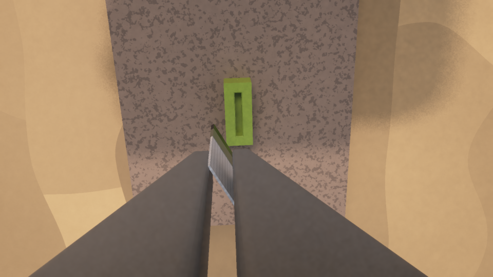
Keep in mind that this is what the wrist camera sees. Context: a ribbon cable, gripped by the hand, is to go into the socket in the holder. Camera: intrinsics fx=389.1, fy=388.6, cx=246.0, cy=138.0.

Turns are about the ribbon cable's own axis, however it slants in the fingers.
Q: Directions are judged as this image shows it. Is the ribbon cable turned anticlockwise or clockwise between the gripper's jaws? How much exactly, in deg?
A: 28° anticlockwise
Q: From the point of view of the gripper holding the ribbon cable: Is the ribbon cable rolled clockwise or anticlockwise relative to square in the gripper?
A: Anticlockwise
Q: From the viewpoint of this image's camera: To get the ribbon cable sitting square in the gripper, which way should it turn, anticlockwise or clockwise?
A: Clockwise
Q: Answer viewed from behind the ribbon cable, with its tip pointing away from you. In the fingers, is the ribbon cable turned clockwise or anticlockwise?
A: Anticlockwise
